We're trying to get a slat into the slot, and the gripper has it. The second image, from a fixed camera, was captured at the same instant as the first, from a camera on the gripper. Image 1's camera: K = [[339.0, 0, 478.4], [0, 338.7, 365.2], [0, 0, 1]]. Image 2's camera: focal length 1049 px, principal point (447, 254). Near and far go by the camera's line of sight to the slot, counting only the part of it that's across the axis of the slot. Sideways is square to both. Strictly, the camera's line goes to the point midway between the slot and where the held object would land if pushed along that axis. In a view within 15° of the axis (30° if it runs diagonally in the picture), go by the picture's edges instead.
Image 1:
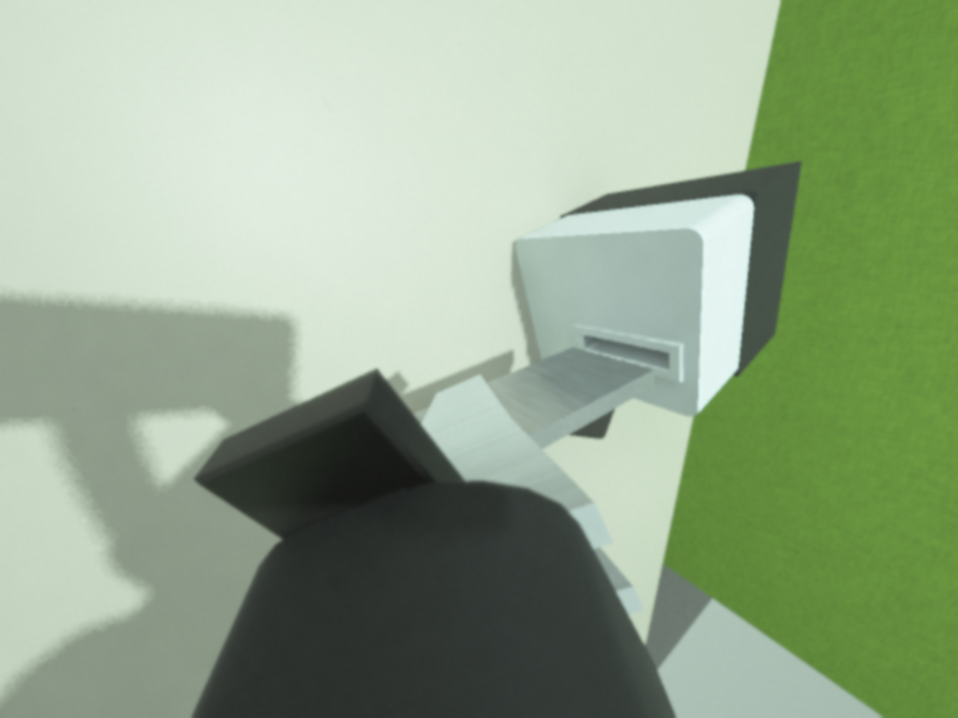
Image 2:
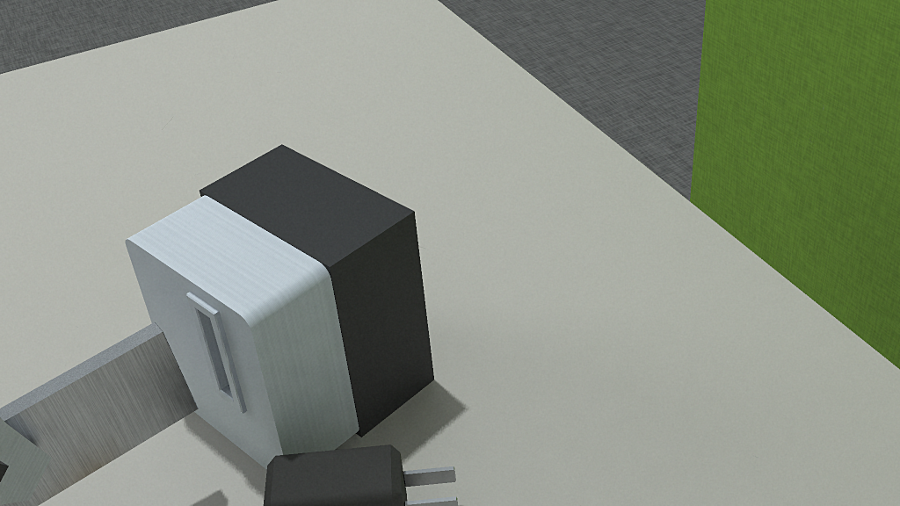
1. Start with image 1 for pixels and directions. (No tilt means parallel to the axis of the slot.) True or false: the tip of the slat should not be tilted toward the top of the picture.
False
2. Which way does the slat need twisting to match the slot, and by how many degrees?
Clockwise, 2°
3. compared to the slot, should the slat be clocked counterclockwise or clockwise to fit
clockwise
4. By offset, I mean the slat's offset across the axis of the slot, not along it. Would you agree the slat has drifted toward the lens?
Yes
